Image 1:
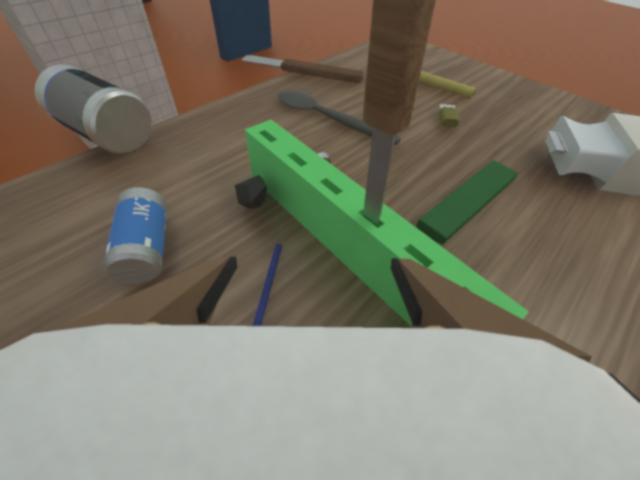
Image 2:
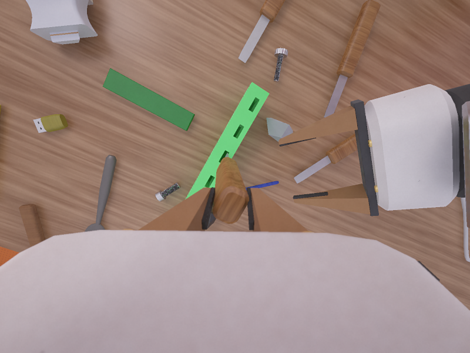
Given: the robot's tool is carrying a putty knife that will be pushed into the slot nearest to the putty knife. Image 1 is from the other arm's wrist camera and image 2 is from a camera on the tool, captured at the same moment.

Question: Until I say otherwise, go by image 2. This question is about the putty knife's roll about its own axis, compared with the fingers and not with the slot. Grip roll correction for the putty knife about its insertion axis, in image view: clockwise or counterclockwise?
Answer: counterclockwise

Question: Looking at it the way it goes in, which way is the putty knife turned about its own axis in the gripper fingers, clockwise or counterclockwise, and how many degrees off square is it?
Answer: 28° clockwise

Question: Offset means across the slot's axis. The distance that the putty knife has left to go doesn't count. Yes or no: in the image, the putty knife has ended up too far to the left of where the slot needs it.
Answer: No

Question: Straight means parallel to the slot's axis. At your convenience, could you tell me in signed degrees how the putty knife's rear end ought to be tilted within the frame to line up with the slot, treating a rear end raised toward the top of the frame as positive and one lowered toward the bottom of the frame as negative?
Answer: +3°
